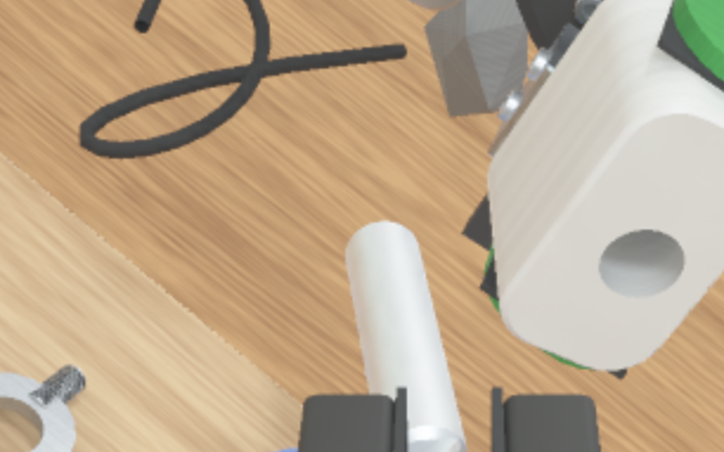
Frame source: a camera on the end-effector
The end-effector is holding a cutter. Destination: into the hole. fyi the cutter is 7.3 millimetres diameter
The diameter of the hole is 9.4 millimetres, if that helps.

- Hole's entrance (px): x=641, y=264
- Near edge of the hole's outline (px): x=640, y=230
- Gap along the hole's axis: 12.3 mm
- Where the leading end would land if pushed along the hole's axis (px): x=379, y=176

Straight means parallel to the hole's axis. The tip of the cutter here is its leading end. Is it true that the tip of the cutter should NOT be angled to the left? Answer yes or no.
yes

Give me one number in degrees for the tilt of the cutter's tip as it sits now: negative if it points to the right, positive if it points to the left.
+6°

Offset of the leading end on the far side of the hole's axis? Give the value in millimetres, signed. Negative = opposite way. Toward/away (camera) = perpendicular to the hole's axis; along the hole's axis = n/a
-15.6

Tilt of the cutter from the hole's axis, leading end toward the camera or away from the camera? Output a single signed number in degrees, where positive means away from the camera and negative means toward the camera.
6

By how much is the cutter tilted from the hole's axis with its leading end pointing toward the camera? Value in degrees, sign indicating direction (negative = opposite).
-6
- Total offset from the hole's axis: 30.9 mm
